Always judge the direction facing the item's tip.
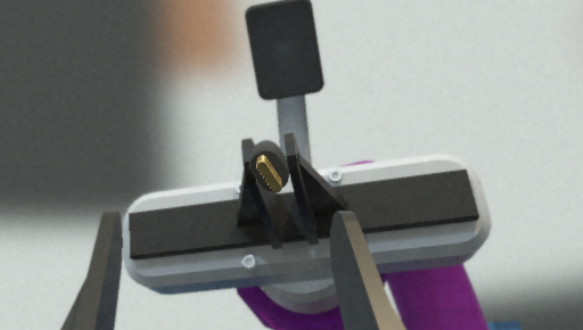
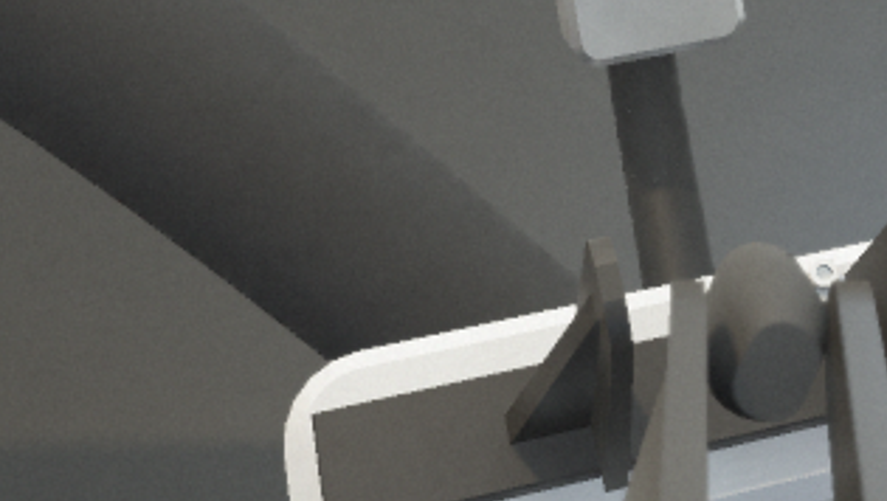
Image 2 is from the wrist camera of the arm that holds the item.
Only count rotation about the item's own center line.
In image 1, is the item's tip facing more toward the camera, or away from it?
toward
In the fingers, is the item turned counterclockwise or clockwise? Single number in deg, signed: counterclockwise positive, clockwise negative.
24
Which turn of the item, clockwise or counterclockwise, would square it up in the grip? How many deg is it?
clockwise, 24°
